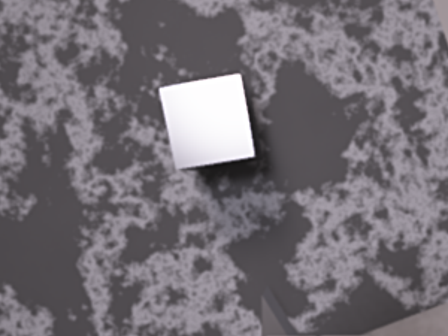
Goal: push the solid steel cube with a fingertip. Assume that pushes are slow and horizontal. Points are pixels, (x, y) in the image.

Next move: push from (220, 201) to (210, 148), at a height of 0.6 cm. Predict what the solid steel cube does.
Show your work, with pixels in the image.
In the image, it goes mostly up.
The center of mass is at (215, 126). Projected to the push's height, it's at (220, 129).
The push's line passes left of the center of mass.
Pushing up, left of the center of mass, turns it clockwise.
Answer: It slides, and turns clockwise by about 10° (seen from above).
